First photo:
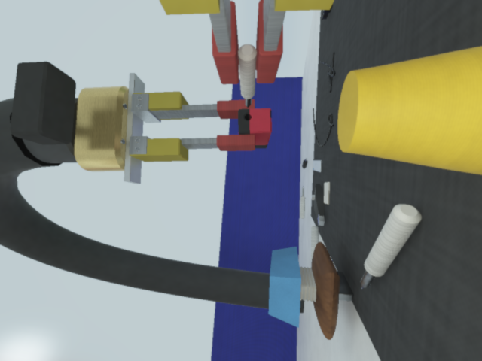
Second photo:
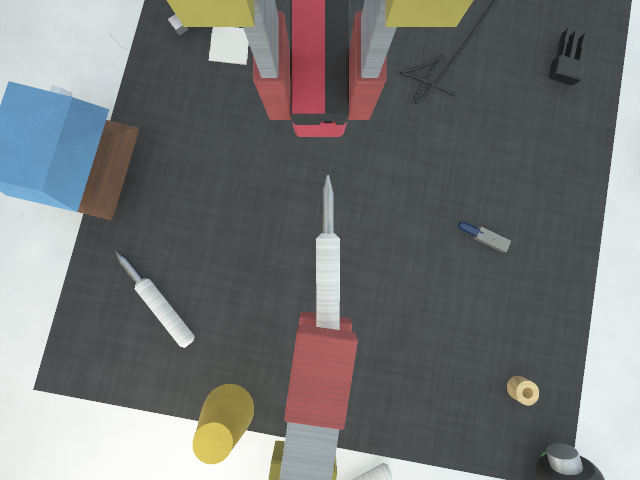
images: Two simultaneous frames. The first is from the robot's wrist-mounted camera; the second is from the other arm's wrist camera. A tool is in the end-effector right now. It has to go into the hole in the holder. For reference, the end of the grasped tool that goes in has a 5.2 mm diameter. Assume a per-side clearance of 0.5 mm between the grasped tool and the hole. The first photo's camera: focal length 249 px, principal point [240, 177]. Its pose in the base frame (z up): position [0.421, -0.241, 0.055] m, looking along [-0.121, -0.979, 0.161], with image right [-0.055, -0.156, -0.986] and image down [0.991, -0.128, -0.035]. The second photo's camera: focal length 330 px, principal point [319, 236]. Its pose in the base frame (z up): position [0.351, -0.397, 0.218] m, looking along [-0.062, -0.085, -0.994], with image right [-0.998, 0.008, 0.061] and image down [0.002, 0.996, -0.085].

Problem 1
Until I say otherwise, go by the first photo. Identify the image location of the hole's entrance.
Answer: [248, 116]

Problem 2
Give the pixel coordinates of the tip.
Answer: [248, 107]

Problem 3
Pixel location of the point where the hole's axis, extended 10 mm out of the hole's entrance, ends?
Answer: [248, 112]

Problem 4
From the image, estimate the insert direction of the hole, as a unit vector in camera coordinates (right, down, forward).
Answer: [0.03, 0.12, 0.99]

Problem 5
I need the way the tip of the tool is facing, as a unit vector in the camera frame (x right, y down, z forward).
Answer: [0.04, 0.12, 0.99]

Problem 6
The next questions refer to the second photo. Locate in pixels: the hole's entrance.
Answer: [328, 124]

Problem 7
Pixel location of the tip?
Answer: [327, 175]

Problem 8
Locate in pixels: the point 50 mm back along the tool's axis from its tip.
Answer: [328, 294]

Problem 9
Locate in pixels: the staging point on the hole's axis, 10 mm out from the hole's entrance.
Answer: [327, 148]

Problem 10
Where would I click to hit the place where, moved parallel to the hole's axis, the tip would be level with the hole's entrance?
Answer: [328, 124]

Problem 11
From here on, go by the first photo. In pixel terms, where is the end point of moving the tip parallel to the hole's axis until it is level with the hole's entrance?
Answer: [248, 116]
